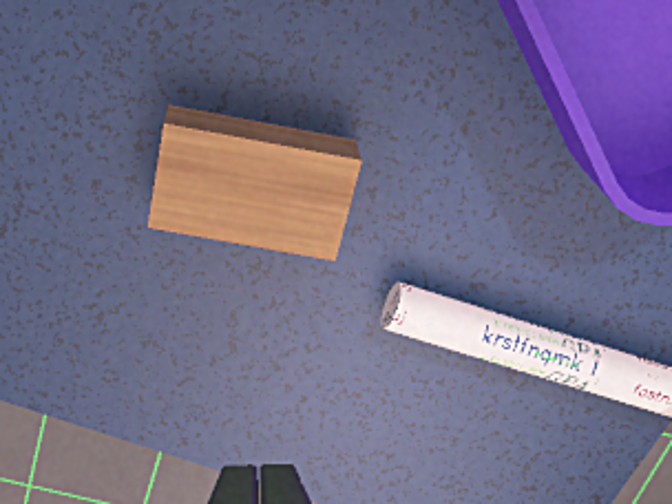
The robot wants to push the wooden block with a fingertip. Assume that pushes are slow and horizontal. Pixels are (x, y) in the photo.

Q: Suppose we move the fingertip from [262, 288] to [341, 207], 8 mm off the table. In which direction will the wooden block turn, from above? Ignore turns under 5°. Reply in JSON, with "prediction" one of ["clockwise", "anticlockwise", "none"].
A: {"prediction": "anticlockwise"}
